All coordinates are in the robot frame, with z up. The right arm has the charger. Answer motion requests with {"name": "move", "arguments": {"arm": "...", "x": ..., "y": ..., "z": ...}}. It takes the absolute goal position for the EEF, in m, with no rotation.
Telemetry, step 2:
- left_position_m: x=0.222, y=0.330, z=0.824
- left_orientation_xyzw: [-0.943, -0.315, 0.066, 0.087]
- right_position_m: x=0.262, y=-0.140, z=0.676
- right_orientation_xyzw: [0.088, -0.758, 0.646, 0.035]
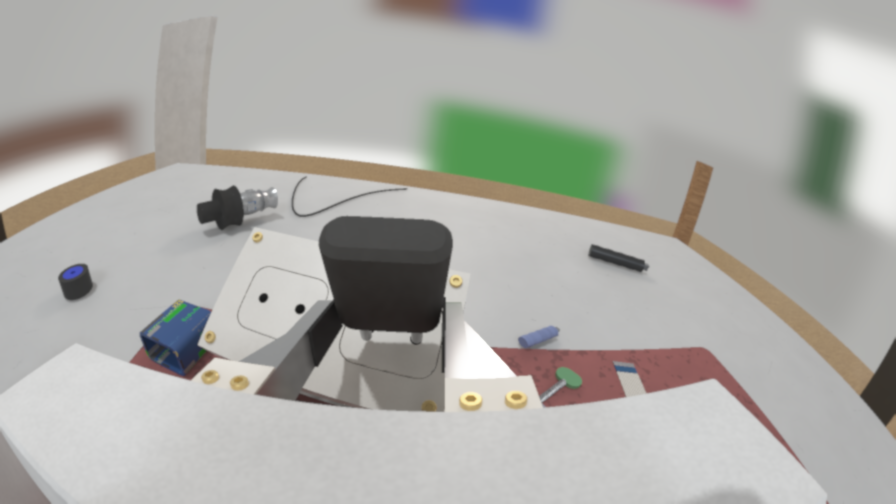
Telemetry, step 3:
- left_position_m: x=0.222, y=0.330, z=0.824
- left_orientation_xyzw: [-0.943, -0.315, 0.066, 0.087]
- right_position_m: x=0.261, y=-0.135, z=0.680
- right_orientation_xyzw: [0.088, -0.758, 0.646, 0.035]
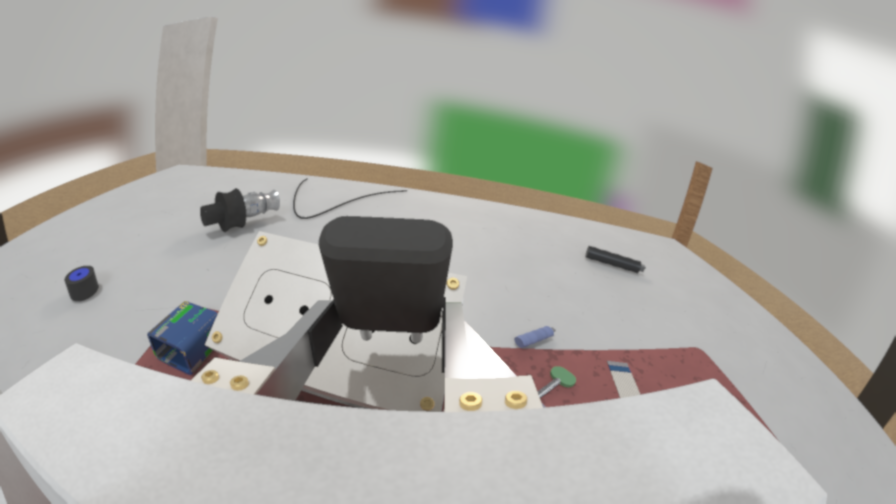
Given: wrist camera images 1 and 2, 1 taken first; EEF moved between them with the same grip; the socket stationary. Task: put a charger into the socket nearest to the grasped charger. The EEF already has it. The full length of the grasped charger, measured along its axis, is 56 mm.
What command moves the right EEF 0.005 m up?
{"name": "move", "arguments": {"arm": "right", "x": 0.261, "y": -0.135, "z": 0.685}}
